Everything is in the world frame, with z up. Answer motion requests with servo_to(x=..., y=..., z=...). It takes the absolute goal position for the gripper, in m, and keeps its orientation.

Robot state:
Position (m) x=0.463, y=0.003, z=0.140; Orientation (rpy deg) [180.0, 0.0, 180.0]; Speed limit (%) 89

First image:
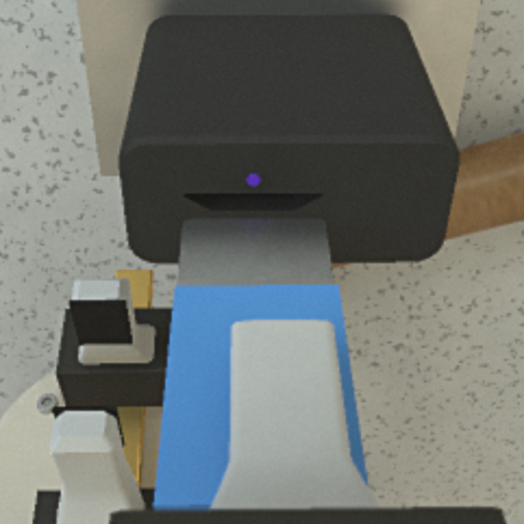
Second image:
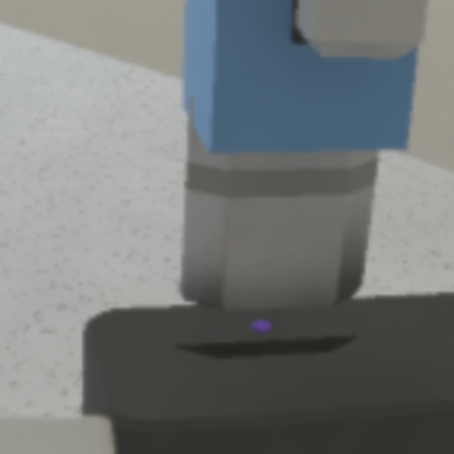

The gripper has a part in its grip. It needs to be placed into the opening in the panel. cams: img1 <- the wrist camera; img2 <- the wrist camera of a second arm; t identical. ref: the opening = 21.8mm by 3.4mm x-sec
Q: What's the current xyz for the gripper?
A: x=0.463, y=0.003, z=0.140
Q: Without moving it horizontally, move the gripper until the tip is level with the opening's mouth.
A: servo_to(x=0.463, y=0.003, z=0.134)
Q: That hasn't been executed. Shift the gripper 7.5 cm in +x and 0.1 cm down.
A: servo_to(x=0.538, y=0.003, z=0.139)
